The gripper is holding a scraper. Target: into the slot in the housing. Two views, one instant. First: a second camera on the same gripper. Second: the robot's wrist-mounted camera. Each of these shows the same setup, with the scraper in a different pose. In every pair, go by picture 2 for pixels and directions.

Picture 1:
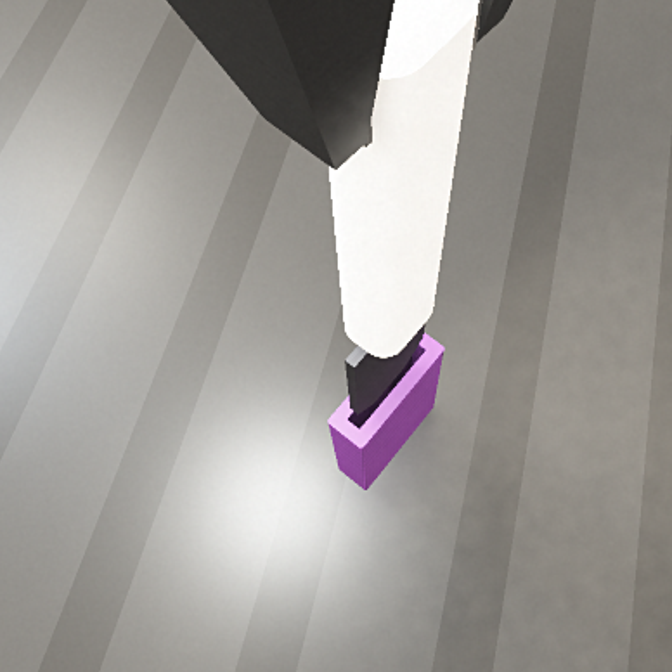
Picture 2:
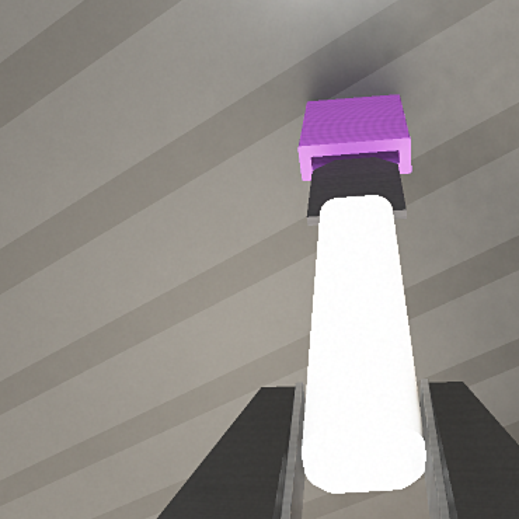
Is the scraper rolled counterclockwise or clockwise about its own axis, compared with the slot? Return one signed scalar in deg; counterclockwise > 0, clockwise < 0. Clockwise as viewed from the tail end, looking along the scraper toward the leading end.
0.0
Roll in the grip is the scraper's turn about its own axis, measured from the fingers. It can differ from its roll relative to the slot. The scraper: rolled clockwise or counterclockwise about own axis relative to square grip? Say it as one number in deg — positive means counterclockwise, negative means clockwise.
2.5
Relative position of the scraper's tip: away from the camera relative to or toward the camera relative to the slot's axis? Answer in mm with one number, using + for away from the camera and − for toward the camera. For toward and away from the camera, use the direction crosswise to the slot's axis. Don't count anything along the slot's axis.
0.1

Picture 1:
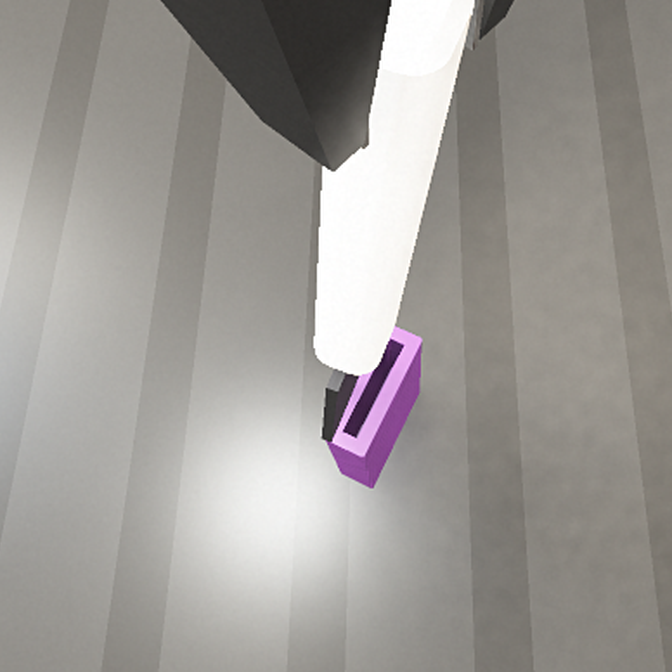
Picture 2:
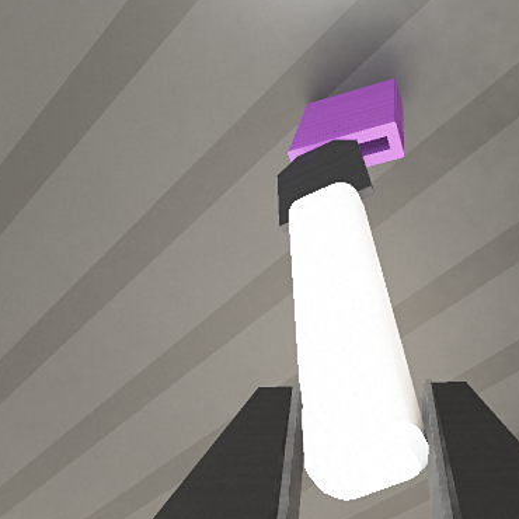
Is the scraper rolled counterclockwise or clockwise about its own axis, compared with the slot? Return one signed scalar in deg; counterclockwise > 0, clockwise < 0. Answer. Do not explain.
6.0
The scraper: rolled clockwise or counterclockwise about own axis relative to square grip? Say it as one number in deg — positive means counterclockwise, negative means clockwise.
21.0

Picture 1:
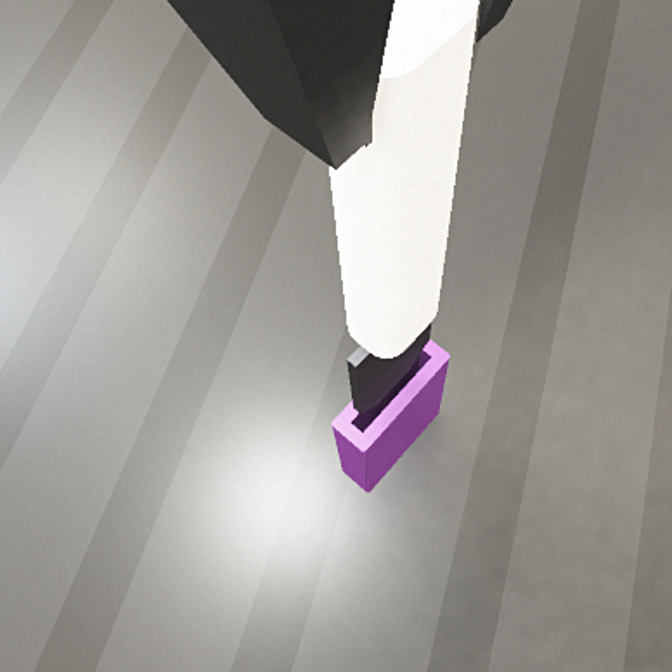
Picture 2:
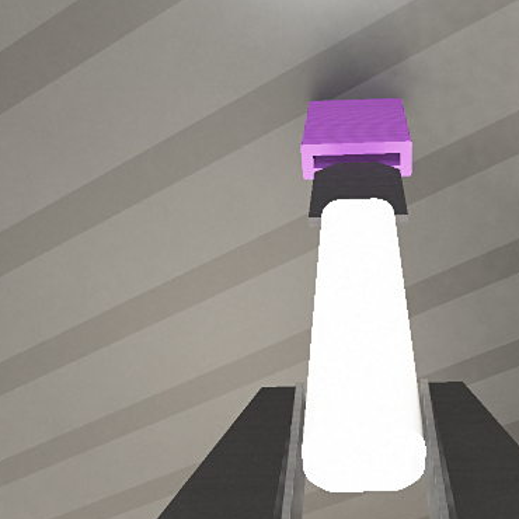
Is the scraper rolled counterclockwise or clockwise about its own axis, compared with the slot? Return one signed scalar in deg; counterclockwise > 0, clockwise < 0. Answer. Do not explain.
0.0
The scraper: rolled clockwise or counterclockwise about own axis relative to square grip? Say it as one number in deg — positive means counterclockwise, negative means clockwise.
0.0
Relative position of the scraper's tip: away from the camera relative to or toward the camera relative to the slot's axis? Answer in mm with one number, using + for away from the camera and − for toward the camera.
0.0

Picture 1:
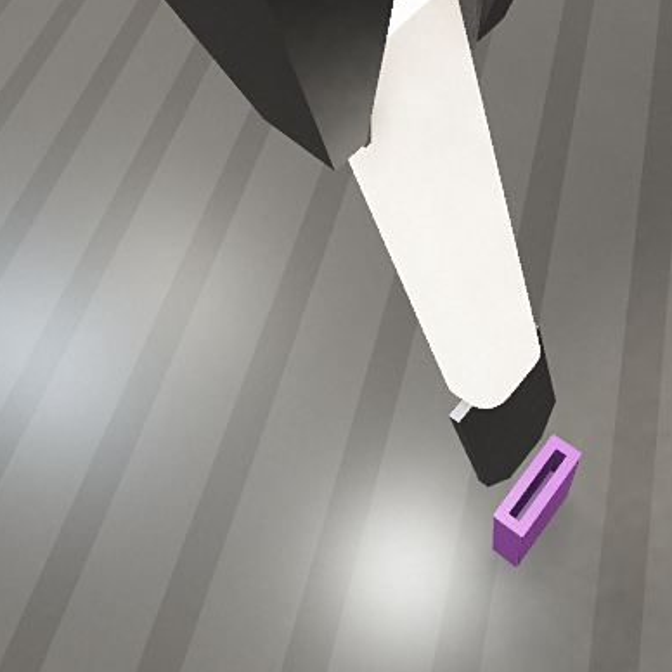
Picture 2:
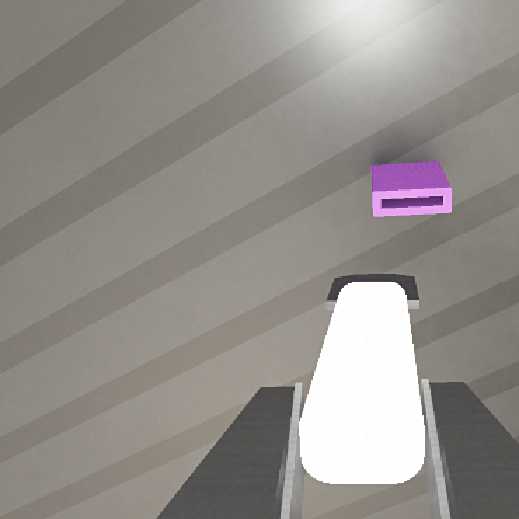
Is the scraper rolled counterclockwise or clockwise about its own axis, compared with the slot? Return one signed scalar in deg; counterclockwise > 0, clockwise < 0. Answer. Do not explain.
-1.7
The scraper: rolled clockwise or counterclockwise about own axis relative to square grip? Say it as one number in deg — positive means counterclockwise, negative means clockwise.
-0.4
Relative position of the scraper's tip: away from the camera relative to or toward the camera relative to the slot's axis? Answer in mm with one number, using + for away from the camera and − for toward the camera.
0.6
